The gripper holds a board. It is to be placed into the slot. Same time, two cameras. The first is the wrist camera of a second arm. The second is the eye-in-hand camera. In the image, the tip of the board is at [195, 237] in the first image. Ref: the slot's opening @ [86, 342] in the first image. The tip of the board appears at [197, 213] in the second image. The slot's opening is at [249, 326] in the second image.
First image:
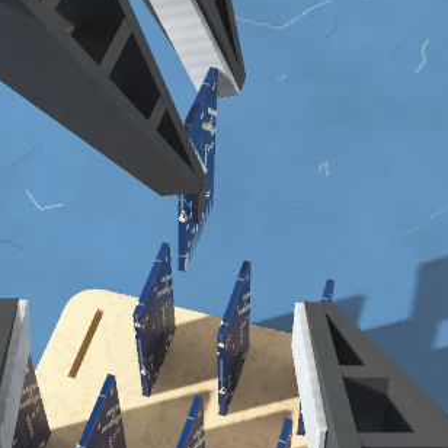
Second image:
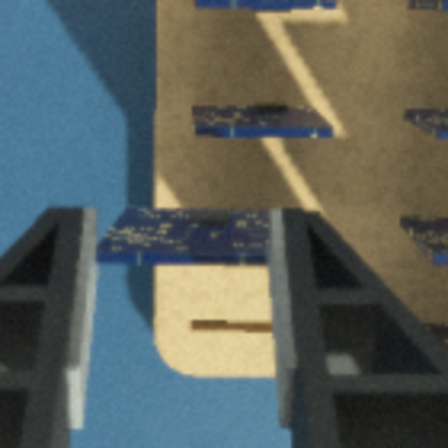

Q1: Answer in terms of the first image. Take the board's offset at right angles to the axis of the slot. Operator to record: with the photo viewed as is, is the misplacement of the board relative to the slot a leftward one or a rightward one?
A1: Rightward
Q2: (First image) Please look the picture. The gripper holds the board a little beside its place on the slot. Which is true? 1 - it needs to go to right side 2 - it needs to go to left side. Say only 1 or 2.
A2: 2
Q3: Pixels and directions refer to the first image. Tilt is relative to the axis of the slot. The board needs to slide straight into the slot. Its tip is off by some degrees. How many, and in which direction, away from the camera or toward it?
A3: 3 degrees, toward the camera.
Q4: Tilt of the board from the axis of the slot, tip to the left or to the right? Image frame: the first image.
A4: left
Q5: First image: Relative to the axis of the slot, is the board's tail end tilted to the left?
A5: no
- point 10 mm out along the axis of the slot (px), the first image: [82, 318]
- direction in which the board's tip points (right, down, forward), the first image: [-0.02, 0.63, 0.78]
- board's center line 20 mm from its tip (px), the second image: [189, 234]
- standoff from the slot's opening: 37 mm
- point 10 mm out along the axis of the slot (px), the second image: [252, 340]
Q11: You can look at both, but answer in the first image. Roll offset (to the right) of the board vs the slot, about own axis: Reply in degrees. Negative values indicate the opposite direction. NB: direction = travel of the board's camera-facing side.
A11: 0
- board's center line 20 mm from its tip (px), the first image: [197, 170]
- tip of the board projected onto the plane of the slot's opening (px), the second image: [195, 178]
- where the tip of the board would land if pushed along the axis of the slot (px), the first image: [200, 335]
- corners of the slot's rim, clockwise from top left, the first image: [97, 308], [104, 310], [75, 378], [67, 376]
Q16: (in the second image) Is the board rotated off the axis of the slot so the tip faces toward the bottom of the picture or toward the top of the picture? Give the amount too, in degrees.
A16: down, 1°
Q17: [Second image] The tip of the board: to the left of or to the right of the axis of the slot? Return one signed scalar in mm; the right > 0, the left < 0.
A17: -9
